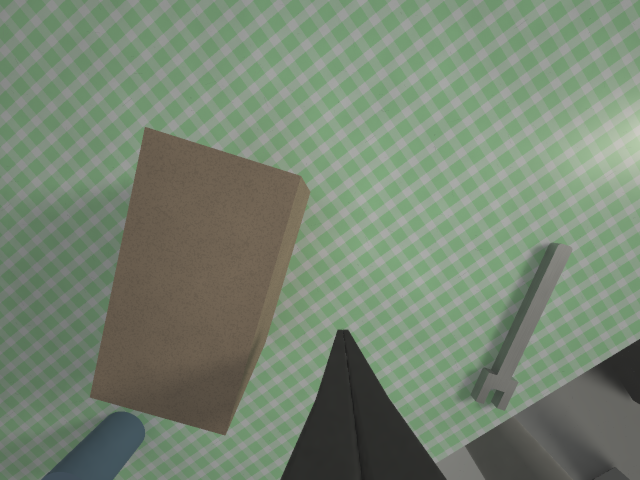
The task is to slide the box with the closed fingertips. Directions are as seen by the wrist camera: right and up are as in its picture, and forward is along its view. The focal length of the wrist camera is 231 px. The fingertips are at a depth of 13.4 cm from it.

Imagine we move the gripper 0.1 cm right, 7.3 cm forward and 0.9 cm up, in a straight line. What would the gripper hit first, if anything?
Nothing

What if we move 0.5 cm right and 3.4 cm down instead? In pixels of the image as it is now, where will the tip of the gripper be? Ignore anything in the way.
(350, 393)

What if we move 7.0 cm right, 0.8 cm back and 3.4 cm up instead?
(471, 278)

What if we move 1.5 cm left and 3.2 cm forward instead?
(317, 316)

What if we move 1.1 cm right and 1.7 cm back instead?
(366, 349)

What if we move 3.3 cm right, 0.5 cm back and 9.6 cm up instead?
(402, 167)

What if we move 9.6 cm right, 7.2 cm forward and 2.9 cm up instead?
(442, 269)

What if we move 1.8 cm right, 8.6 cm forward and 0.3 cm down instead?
(352, 300)

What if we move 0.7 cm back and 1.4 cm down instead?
(343, 366)
